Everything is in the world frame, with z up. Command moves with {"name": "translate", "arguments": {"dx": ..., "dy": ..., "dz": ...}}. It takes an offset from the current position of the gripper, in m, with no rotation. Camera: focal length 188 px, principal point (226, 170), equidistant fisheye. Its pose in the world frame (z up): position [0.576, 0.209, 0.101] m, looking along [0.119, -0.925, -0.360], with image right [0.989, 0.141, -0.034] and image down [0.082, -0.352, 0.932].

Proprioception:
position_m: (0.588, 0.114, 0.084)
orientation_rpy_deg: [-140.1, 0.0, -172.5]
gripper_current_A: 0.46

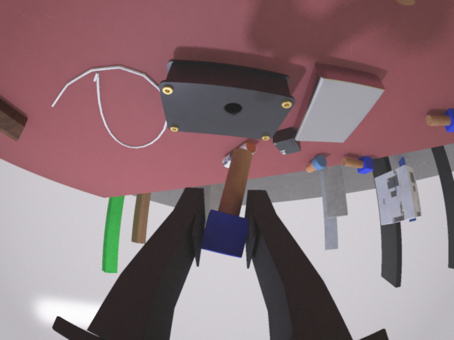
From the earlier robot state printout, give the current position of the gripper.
(0.588, 0.114, 0.084)

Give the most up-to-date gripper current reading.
0.46 A
